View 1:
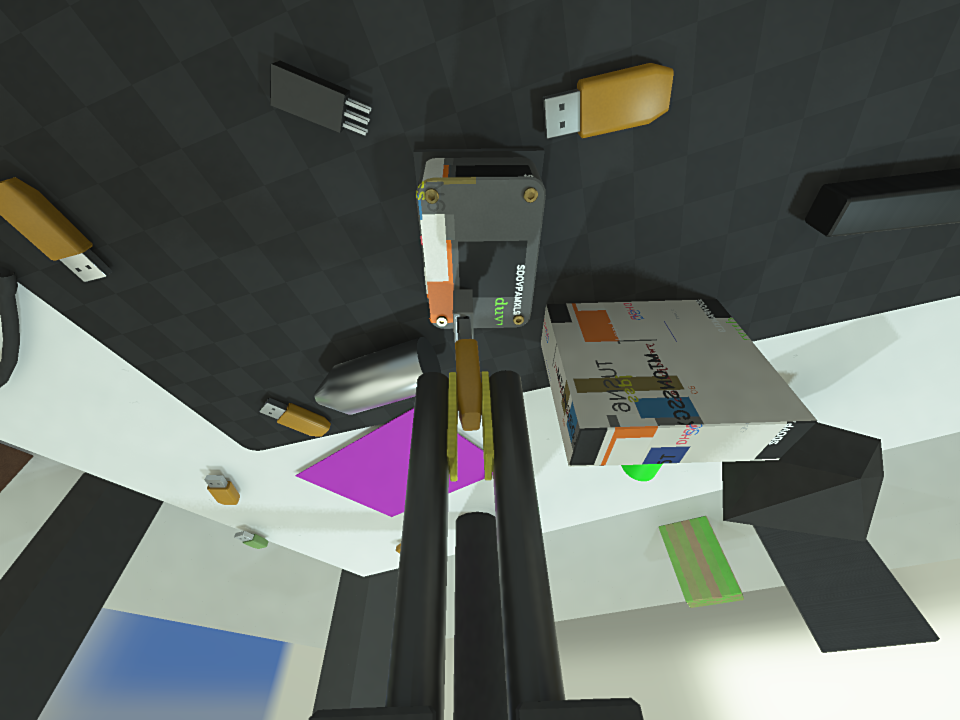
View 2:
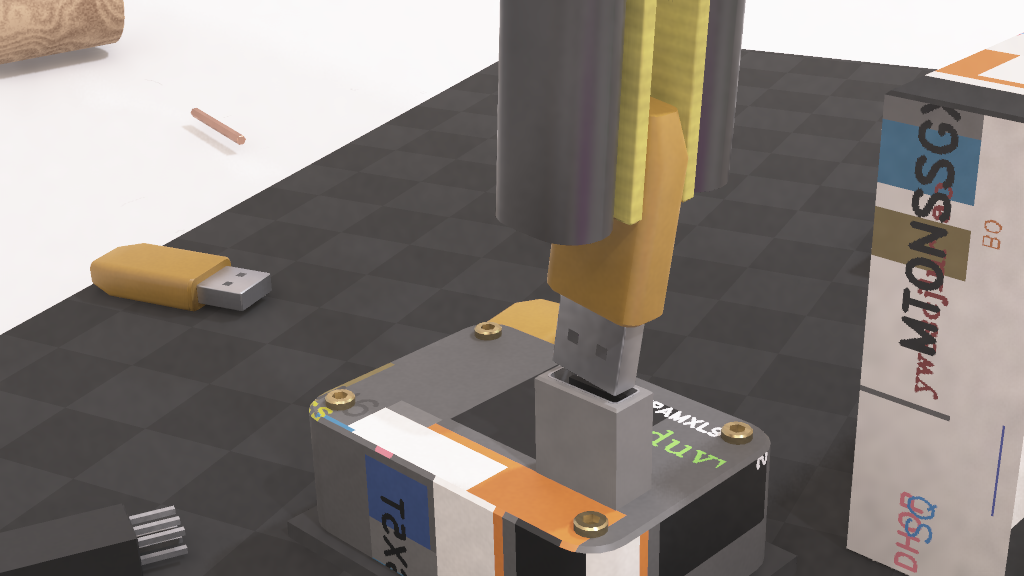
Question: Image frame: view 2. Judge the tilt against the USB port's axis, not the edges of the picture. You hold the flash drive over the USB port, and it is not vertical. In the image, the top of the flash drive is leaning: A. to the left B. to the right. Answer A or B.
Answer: B

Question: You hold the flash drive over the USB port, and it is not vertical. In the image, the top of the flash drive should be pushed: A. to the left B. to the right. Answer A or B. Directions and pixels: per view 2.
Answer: A

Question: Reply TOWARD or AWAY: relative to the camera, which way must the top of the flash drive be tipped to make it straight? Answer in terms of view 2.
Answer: AWAY

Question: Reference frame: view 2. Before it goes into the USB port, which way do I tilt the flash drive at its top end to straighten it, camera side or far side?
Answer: Far side

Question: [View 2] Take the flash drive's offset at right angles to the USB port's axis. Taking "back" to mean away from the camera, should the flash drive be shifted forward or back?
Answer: forward

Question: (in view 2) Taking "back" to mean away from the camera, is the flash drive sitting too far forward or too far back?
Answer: too far back

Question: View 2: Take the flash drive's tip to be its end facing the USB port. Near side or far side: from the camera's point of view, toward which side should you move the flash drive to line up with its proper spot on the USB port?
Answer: Near side
